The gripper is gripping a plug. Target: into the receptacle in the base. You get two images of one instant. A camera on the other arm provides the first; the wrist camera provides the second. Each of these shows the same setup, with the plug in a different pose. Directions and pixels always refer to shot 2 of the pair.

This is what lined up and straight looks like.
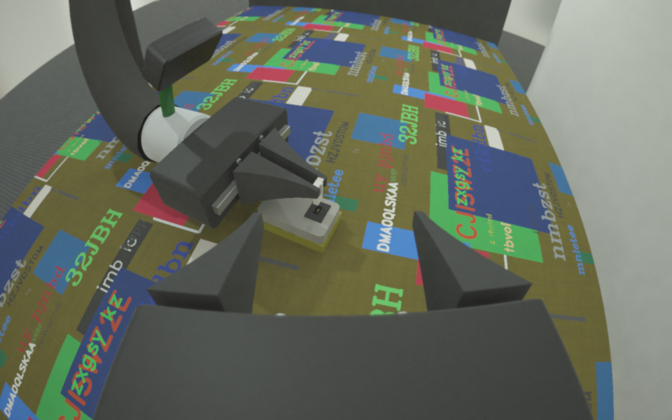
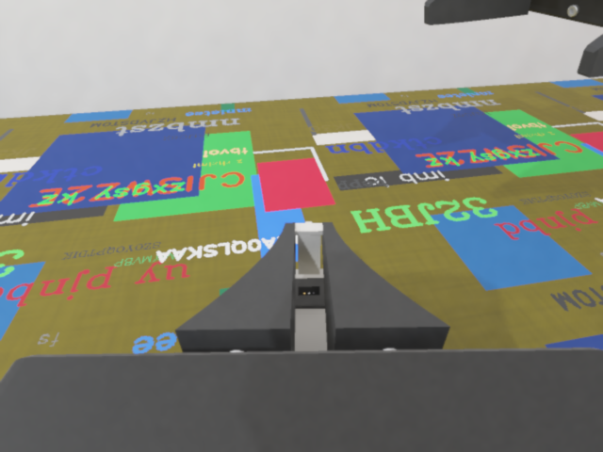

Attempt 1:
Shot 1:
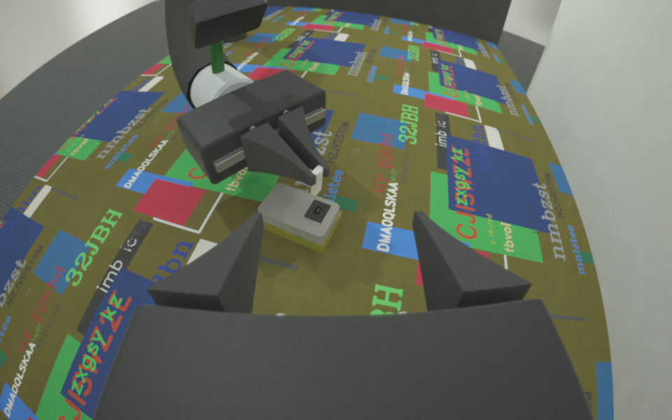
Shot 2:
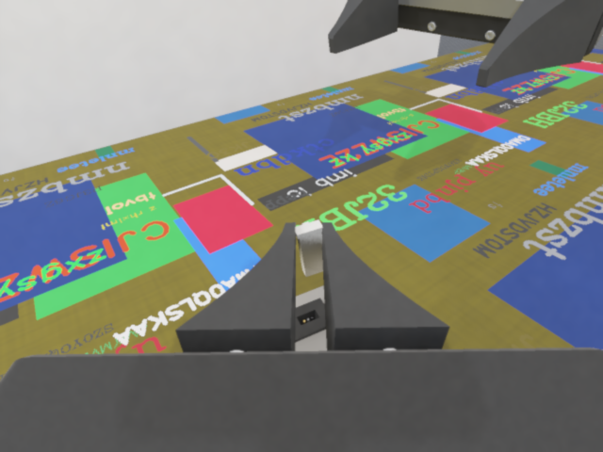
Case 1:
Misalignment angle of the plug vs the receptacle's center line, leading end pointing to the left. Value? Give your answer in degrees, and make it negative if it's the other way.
-4.0

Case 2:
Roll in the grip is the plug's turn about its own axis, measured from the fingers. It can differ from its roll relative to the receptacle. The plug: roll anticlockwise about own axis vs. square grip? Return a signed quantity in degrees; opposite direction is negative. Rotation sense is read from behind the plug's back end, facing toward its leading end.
18.7

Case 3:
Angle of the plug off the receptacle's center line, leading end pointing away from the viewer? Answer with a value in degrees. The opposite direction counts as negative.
0.5

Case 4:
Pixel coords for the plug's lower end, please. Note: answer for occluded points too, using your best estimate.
[314, 270]

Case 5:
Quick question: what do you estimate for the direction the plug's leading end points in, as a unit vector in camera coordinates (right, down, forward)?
[0.12, 0.79, 0.60]

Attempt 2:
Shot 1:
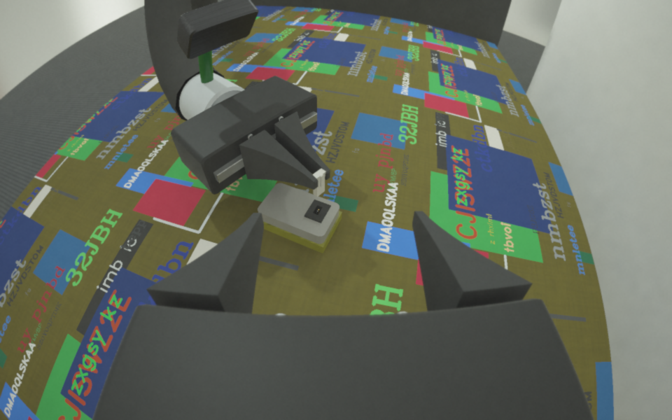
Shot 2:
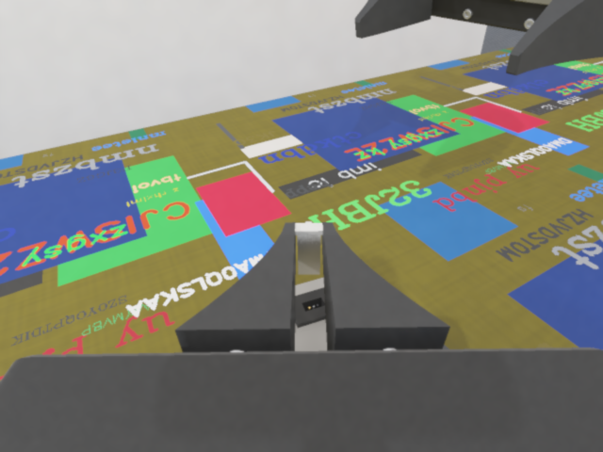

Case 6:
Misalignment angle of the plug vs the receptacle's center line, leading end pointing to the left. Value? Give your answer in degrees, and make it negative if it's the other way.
1.8

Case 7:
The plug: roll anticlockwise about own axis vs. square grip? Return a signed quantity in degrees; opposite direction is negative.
0.0

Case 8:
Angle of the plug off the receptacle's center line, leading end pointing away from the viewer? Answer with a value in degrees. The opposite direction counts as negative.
-0.5

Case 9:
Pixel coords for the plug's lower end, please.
[309, 271]

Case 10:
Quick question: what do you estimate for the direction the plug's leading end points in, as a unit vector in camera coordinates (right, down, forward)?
[0.01, 0.81, 0.59]

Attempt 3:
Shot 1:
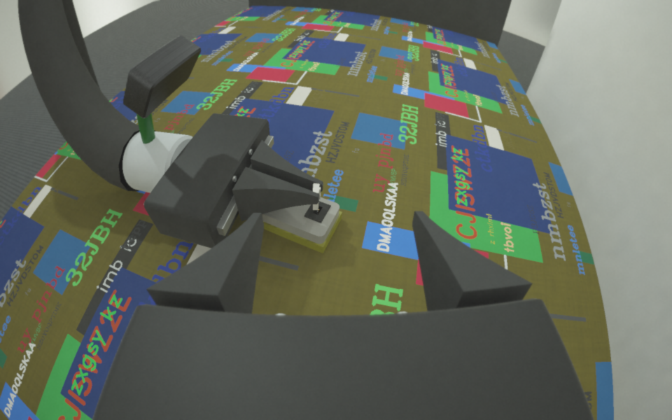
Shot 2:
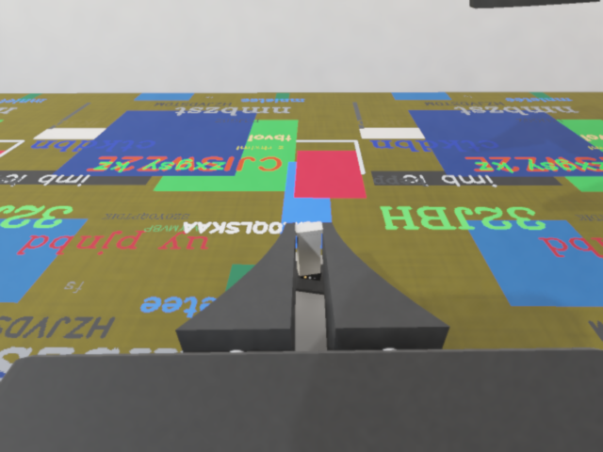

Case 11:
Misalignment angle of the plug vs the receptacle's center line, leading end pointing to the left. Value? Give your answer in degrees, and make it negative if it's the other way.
0.0

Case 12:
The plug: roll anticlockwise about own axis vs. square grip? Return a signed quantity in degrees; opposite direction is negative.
10.7

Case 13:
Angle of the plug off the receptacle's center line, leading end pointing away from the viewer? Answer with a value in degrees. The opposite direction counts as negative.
0.0

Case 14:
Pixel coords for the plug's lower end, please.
[308, 271]

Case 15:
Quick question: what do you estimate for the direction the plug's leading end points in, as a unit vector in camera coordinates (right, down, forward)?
[0.01, 0.81, 0.59]

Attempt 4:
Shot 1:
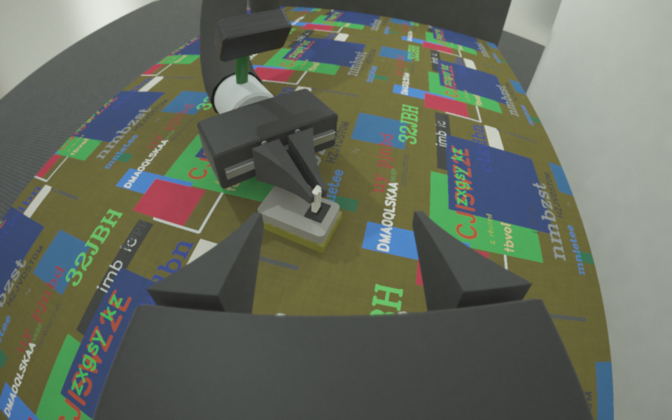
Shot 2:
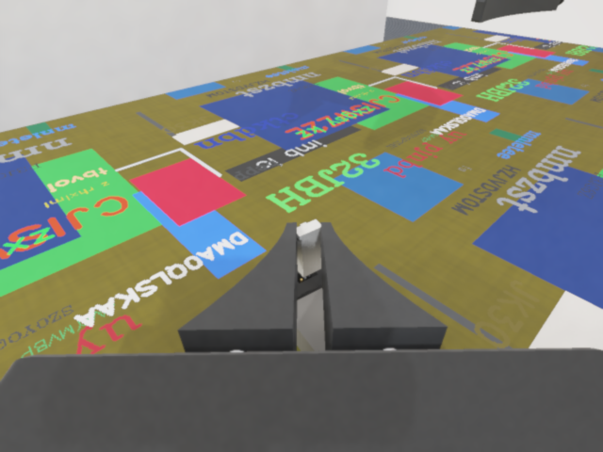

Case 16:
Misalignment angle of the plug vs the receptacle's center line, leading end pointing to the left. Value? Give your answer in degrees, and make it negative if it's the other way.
-2.4

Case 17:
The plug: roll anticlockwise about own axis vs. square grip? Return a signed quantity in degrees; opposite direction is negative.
31.9

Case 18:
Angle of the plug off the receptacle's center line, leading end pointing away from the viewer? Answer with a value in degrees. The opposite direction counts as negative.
1.4

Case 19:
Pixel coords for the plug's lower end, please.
[309, 270]

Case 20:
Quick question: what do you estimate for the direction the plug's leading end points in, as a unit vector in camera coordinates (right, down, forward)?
[0.04, 0.78, 0.62]
